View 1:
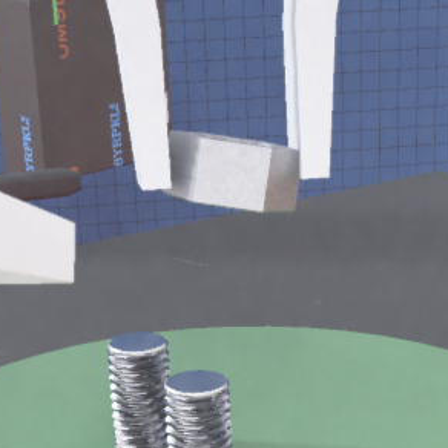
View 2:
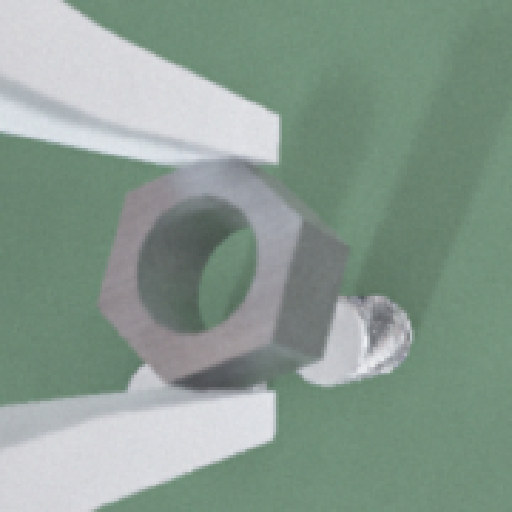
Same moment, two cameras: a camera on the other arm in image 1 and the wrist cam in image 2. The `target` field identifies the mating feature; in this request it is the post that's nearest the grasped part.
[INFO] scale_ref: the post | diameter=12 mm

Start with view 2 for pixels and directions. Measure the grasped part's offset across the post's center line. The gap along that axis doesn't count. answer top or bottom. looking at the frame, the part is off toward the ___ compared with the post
top
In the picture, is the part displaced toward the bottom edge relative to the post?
No
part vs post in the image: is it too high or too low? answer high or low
high
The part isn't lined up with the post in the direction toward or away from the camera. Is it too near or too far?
Too near
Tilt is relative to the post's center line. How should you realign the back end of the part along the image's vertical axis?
Tilt it down
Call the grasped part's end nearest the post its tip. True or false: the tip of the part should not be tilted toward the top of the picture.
False
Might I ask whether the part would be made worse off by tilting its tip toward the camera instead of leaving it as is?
Yes
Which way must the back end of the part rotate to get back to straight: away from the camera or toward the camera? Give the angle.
Toward the camera, 7°
